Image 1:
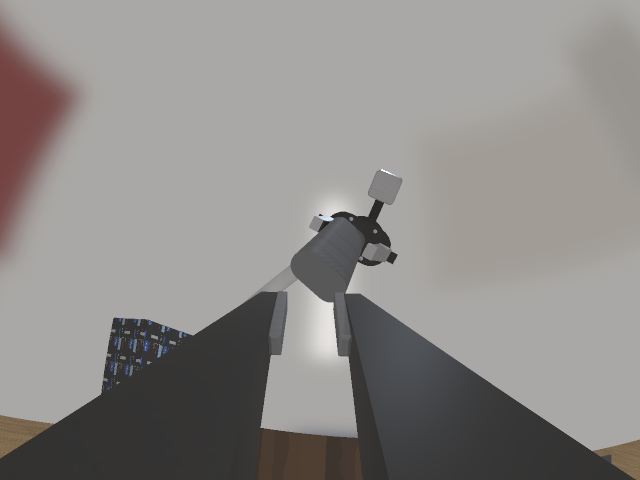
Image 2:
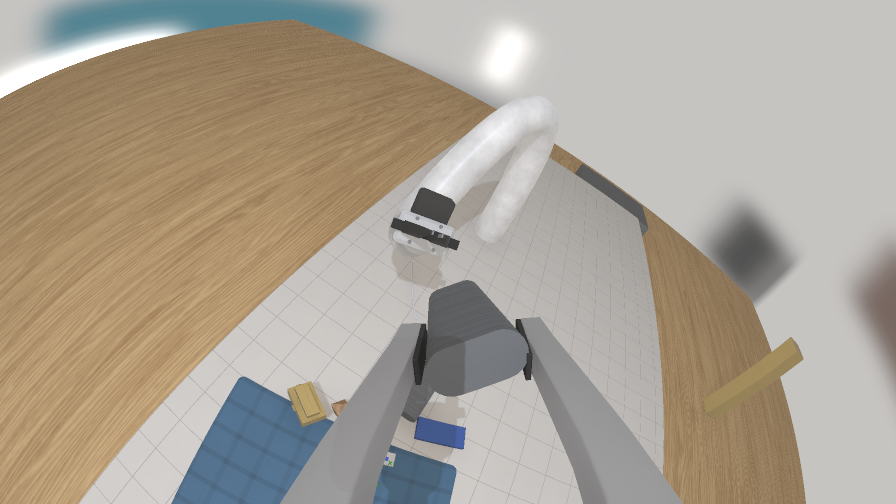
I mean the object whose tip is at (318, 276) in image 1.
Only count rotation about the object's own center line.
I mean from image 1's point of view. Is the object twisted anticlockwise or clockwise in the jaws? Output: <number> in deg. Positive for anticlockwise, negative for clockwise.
-16
